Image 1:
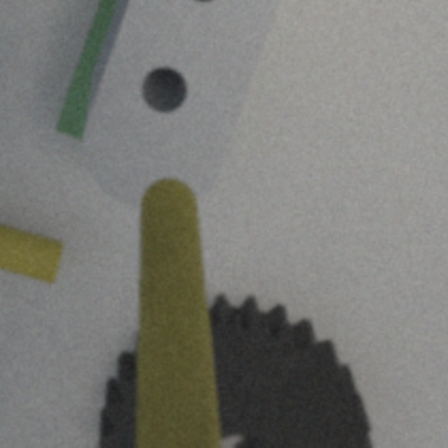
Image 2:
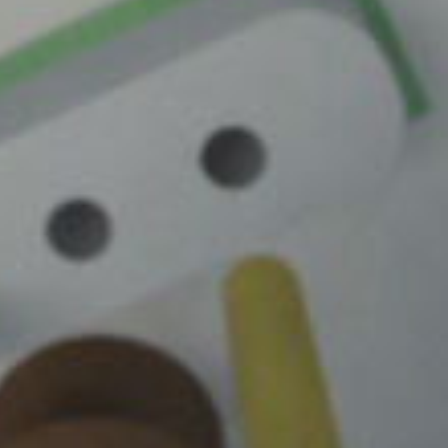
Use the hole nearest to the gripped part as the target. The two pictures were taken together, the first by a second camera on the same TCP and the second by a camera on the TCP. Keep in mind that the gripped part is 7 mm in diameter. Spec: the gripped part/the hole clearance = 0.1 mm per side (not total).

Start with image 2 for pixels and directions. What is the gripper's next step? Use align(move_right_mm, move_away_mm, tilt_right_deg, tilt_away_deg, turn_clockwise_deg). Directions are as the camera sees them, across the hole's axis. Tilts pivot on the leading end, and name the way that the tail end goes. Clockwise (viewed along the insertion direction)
align(0.0, 0.0, 0, 0, 0)
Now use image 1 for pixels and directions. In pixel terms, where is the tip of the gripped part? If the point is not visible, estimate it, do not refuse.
x=169, y=205
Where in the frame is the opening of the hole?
x=164, y=89
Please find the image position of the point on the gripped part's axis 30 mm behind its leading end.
x=175, y=368
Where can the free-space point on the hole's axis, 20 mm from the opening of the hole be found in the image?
x=166, y=145
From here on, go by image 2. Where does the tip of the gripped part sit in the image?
x=260, y=289
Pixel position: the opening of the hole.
x=233, y=158
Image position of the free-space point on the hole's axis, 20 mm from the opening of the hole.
x=246, y=223
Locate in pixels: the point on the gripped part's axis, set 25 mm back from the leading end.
x=286, y=421
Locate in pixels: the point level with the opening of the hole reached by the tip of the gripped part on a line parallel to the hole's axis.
x=233, y=158
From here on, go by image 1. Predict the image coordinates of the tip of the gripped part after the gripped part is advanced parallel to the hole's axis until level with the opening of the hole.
x=164, y=89
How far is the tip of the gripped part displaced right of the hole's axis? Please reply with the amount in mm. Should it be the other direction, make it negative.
0.0
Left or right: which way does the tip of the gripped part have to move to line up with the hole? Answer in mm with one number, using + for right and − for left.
0.0
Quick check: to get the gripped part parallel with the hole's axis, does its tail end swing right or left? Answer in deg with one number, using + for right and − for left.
0
